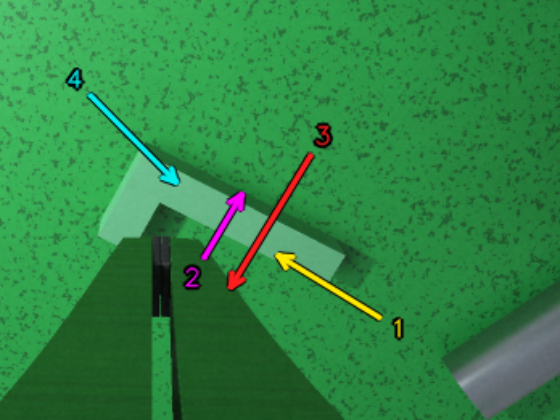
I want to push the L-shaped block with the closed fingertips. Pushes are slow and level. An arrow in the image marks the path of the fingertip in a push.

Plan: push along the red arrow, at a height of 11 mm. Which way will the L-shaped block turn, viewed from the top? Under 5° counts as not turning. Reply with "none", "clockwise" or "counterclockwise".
clockwise
